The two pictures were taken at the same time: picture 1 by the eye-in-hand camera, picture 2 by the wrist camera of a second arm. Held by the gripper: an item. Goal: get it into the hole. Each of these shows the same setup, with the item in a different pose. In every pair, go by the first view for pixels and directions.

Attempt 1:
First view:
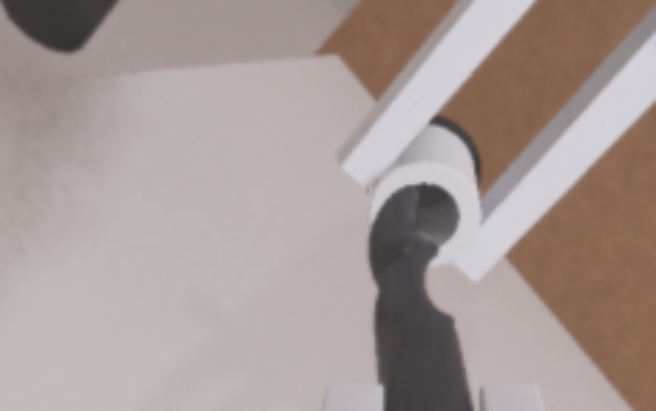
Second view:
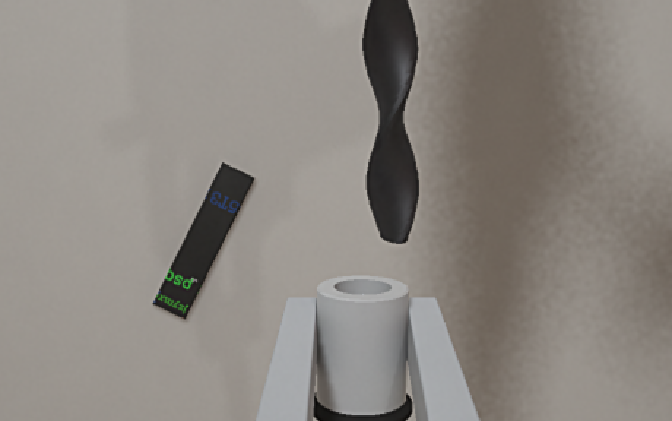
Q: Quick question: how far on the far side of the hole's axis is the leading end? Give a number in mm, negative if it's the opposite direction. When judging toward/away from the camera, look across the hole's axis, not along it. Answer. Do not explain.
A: -4.4
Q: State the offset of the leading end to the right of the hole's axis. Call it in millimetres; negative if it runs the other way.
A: -4.5
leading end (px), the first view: [397, 213]
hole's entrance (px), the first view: [424, 216]
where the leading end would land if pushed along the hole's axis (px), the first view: [398, 193]
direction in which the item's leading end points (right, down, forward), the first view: [-0.03, -0.38, 0.93]

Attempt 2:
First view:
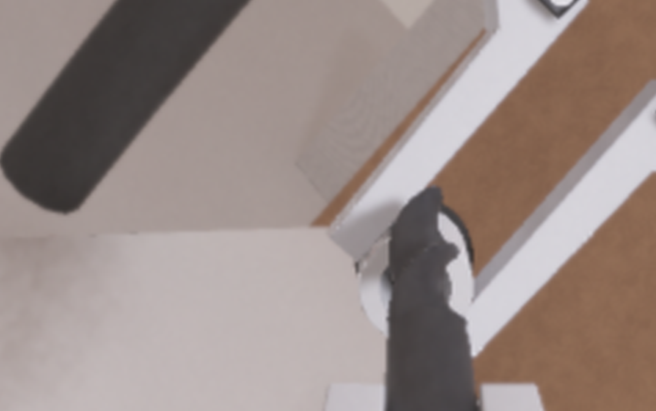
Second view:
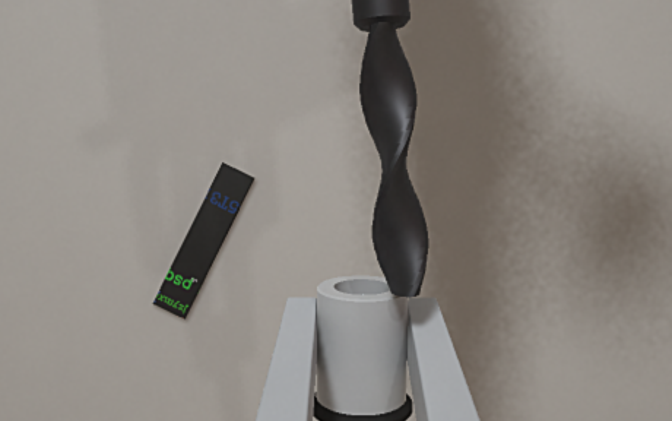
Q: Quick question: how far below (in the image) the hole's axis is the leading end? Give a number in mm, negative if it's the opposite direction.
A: -13.3
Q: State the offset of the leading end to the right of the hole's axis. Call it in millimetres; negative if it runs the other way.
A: 1.0
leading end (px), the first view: [422, 213]
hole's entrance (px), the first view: [415, 288]
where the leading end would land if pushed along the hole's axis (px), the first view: [422, 211]
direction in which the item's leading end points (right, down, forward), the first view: [0.02, -0.38, 0.93]
